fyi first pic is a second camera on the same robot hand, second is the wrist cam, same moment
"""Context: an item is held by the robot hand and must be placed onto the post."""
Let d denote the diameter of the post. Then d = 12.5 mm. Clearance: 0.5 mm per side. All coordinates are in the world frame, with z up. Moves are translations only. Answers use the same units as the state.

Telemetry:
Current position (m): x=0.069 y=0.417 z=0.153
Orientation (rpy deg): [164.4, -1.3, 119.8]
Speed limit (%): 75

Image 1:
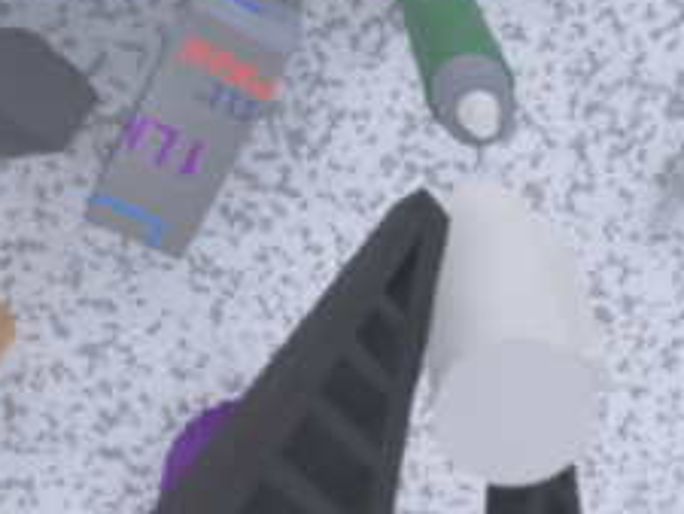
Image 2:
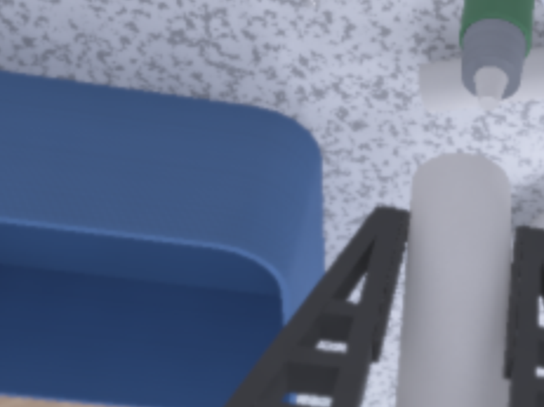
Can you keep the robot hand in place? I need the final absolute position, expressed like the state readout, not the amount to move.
x=0.069 y=0.417 z=0.153
